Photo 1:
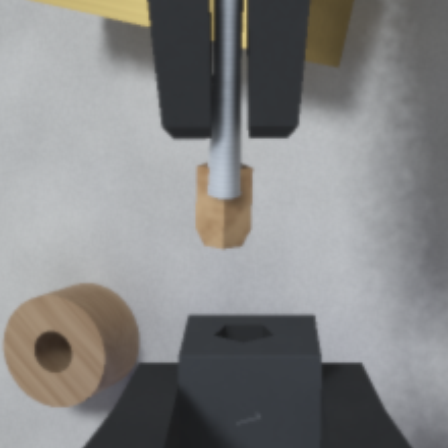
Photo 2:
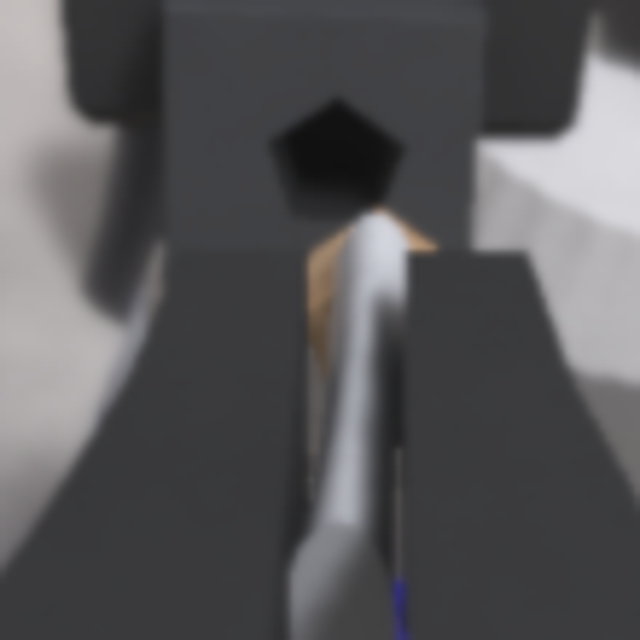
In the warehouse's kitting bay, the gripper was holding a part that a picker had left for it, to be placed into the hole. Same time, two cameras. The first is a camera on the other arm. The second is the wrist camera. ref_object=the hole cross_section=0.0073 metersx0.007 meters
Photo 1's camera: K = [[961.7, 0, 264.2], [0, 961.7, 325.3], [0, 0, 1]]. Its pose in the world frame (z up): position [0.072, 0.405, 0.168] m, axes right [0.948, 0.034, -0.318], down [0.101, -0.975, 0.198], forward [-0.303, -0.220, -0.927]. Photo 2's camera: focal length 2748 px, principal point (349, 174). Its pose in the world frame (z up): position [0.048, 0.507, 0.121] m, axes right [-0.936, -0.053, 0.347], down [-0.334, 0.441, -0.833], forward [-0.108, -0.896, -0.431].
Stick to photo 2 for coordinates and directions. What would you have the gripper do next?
Tilt the part's back end 2° right, pivoting on its tip. Turn it 2° clockwise, as seen from its back end. Shift the part 2.4 mm left and 0.7 mm towards the camera. Then guide it straight in.
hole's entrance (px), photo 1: (243, 332)
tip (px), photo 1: (223, 244)
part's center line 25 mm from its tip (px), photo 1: (228, 26)
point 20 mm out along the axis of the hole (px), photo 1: (242, 169)
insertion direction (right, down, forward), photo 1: [0.00, 0.95, 0.32]
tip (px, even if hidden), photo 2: (380, 257)
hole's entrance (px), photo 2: (336, 165)
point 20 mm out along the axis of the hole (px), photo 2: (326, 318)
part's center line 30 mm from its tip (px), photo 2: (348, 562)
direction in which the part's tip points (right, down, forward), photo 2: [0.05, -0.36, 0.93]
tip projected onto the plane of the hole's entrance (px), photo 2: (382, 179)
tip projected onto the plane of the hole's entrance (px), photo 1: (224, 330)
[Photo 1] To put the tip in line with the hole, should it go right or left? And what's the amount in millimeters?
right, 2.4 mm
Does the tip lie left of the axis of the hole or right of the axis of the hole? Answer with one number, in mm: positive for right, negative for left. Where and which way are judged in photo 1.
-2.4
